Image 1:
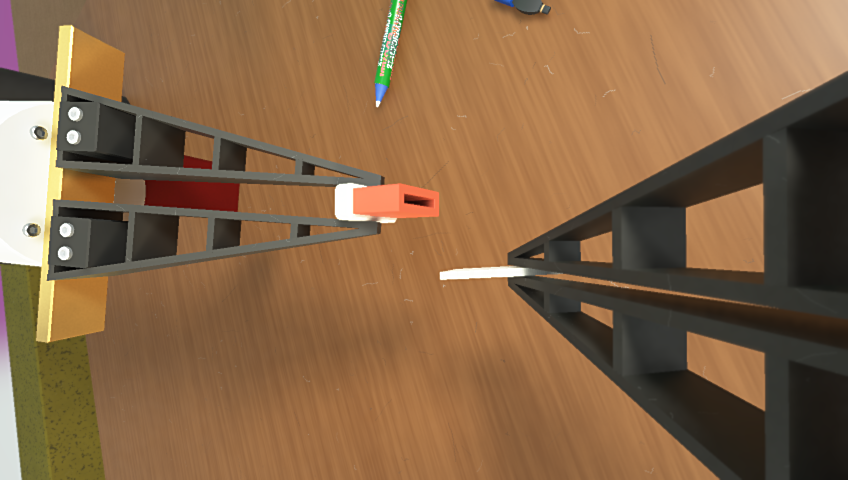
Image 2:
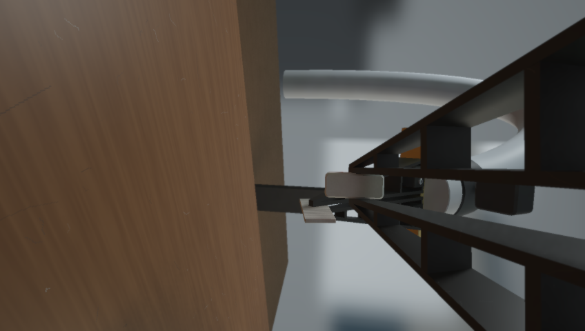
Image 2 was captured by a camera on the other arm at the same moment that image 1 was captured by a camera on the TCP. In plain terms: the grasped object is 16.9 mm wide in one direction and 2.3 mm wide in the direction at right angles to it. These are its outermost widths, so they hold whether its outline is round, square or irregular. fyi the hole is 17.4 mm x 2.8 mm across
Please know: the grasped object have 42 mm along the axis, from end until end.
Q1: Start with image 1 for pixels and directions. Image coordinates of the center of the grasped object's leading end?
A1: (448, 274)
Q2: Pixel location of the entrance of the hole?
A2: (420, 201)
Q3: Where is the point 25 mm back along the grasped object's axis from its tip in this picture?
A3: (523, 270)
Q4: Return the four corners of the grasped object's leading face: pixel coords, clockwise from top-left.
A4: (439, 272), (455, 269), (456, 275), (440, 279)
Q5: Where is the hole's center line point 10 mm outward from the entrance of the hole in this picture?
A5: (448, 199)
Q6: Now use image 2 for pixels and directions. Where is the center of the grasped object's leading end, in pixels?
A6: (320, 221)
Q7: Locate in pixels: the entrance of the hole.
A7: (350, 179)
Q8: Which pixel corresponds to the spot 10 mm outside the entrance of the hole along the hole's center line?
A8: (348, 177)
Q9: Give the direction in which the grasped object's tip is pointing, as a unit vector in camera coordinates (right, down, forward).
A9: [0.04, 0.15, -0.99]
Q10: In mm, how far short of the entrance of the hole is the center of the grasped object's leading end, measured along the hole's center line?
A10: 1.6 mm
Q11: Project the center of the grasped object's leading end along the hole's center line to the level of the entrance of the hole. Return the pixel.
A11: (320, 221)
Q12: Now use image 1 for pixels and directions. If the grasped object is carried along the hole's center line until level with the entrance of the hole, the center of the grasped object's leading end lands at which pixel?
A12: (444, 273)
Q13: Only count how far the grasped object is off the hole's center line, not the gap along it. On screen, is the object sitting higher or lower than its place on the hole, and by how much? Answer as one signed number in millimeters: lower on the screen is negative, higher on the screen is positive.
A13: -23.5 mm
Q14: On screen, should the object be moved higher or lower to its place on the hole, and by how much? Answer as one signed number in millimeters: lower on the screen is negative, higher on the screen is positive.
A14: +23.5 mm
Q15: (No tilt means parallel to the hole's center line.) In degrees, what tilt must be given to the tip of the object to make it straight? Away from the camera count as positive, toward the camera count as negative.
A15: +9.9°
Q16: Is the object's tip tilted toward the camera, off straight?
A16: Yes.
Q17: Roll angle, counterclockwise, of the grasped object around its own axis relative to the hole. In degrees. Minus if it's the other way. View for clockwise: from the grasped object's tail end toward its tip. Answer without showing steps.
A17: 0.8
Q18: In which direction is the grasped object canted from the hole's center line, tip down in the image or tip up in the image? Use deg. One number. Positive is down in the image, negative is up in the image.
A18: 4.1
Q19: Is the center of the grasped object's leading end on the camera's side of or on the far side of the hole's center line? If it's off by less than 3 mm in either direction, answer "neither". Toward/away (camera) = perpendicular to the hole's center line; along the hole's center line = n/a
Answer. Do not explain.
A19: Far side
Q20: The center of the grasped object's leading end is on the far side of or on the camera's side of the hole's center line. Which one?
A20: Far side
